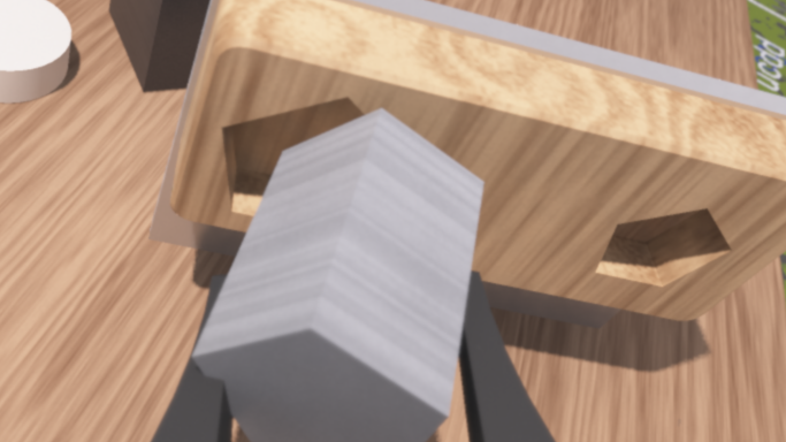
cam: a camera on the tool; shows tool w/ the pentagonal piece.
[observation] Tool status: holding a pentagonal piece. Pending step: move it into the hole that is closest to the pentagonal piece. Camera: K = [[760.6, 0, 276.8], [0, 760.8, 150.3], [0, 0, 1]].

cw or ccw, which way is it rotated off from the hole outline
ccw
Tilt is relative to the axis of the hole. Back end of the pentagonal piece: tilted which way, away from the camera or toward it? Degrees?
Toward the camera, 4°
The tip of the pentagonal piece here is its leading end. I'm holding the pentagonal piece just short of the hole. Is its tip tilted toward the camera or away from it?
Away from the camera.
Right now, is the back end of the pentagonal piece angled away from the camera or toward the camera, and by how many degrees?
Toward the camera, 4 degrees
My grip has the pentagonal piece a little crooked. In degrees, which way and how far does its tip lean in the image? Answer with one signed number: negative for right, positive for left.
-15°
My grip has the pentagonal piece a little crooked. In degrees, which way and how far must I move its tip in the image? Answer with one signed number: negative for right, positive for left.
15°
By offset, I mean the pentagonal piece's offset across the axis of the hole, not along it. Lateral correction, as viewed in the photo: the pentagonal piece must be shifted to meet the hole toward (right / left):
Left
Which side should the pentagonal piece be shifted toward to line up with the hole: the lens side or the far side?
the far side
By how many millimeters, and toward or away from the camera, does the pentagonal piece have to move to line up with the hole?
6.4 mm away from the camera.
